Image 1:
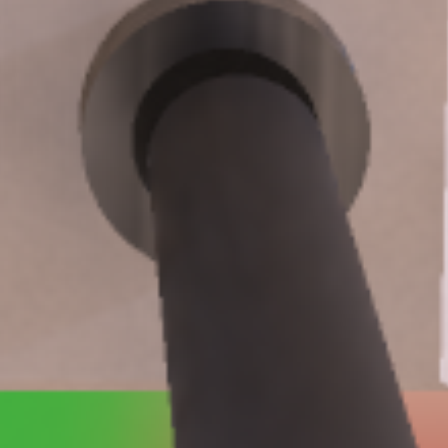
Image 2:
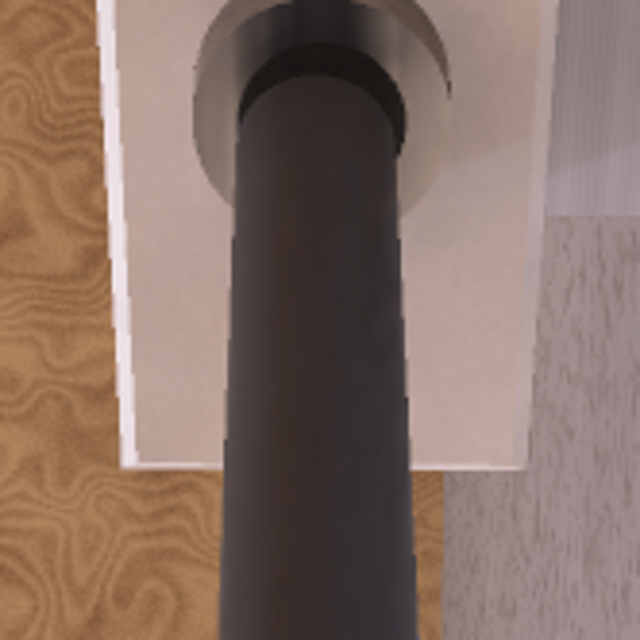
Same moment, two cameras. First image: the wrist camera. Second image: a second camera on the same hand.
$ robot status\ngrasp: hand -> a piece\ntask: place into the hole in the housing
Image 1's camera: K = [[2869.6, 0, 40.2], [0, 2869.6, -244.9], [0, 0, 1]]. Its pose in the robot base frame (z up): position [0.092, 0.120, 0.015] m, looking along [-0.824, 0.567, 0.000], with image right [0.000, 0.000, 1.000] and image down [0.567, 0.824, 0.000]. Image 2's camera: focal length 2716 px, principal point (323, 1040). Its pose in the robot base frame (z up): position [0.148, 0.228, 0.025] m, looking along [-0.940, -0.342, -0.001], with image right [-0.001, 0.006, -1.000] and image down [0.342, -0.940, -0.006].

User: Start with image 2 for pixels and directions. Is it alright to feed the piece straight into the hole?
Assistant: Yes. It's lined up and straight, so slide it straight in.
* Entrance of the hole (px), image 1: (226, 140)
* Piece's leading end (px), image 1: (237, 162)
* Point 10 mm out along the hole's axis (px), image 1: (238, 199)
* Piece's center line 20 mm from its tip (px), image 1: (263, 295)
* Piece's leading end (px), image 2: (315, 151)
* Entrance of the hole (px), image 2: (321, 124)
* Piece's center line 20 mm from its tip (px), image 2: (316, 330)
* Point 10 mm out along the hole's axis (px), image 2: (321, 206)
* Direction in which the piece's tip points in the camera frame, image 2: [0.00, -0.71, 0.70]
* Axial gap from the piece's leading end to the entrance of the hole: 3.6 mm
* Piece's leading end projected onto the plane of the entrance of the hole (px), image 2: (316, 122)
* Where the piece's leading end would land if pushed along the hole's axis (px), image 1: (232, 141)
